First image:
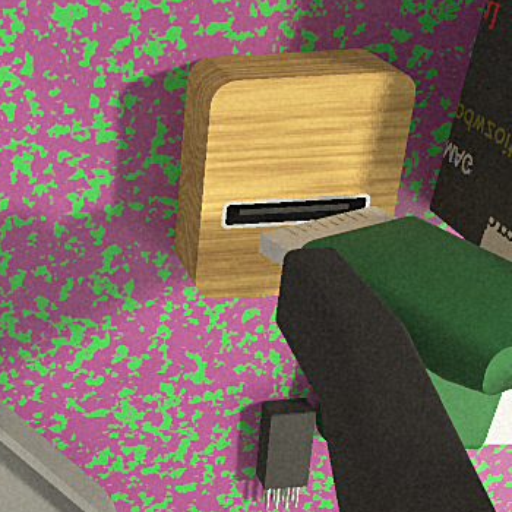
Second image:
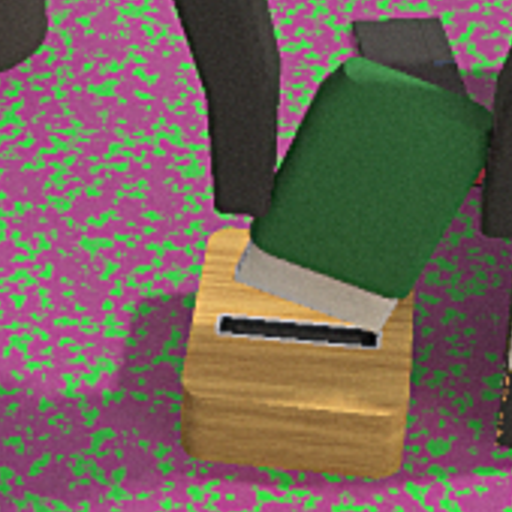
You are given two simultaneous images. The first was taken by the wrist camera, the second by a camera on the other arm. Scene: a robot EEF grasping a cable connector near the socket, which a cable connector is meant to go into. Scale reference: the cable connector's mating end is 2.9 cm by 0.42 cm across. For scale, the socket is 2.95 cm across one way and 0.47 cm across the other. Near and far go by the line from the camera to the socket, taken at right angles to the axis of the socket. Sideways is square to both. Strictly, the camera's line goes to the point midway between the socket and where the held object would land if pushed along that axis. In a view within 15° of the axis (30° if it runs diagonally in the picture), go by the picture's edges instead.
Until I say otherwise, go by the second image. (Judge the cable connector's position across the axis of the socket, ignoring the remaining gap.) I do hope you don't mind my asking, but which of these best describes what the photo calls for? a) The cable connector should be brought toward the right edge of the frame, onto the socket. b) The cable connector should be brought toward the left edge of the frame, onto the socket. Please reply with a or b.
b
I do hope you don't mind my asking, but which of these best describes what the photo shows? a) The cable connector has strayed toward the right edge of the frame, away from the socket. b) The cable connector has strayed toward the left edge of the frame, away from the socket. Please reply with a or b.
a
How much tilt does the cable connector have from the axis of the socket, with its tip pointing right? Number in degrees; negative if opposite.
-19
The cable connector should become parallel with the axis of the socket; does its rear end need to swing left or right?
Left
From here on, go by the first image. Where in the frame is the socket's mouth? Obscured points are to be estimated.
(295, 211)
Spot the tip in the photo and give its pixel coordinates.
(317, 228)
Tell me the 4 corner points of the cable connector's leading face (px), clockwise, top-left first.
(259, 232), (374, 205), (371, 223), (257, 251)
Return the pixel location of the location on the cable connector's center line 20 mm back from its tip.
(396, 271)
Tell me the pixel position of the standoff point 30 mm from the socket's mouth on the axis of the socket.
(362, 284)
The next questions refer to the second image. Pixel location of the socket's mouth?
(298, 331)
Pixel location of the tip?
(306, 300)
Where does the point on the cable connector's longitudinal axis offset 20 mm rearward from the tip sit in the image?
(349, 222)
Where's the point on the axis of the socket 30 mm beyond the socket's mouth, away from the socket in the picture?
(306, 204)
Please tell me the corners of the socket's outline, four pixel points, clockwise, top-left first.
(221, 316), (377, 330), (376, 347), (218, 332)
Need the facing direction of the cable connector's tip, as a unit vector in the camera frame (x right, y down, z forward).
[-0.32, 0.71, 0.62]
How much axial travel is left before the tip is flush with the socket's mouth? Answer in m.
0.008 m
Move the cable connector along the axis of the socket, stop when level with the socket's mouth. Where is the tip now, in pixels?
(304, 332)
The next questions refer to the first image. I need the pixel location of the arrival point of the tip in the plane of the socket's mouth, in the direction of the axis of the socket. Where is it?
(301, 211)
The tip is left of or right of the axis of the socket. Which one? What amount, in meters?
0.001 m right
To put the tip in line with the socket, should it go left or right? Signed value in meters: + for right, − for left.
-0.001
